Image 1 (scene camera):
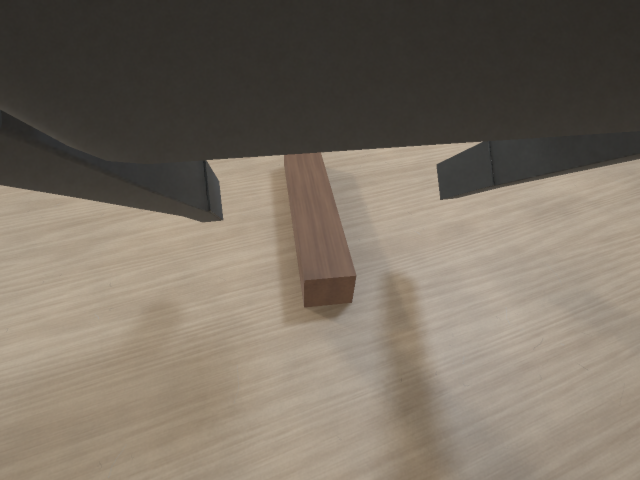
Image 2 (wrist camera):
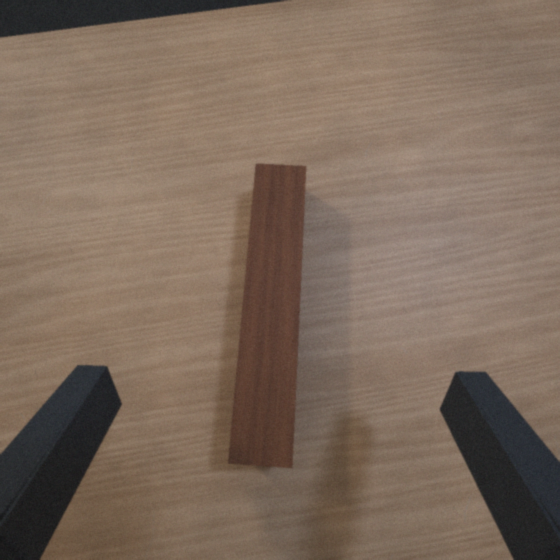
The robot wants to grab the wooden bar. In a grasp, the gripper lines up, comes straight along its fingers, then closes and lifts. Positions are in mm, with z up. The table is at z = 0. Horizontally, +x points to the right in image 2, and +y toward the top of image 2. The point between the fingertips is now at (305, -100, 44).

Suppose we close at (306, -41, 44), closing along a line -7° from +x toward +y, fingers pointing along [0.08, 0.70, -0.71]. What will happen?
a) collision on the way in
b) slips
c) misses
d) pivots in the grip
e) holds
c
